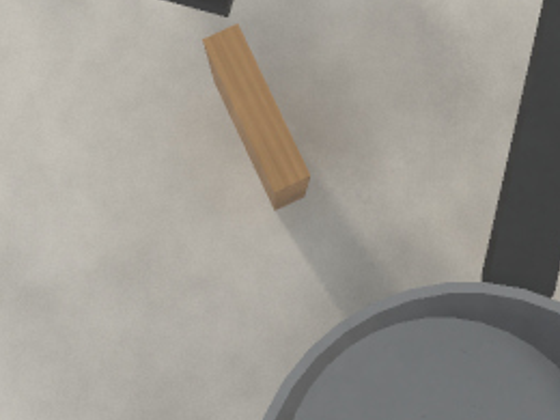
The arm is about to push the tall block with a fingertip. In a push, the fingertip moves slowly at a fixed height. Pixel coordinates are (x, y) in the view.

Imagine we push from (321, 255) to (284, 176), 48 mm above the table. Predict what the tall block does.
It slides along with almost no turn.
